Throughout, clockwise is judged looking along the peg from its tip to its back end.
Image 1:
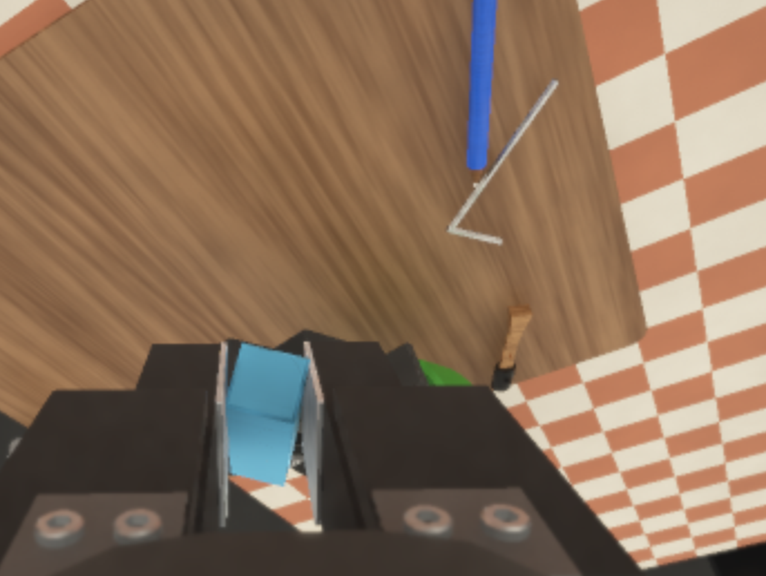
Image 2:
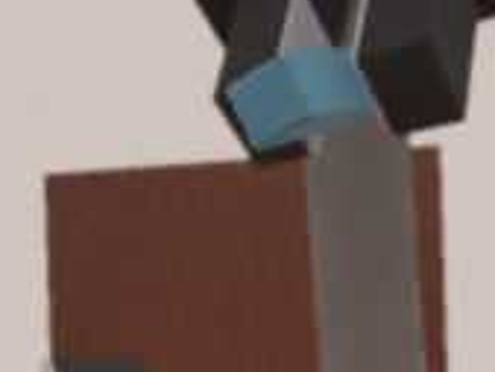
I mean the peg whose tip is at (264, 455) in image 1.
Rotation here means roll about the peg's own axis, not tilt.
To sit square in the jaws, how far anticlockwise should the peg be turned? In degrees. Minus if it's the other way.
-15
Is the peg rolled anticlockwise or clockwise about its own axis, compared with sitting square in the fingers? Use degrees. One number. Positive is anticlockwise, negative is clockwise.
15
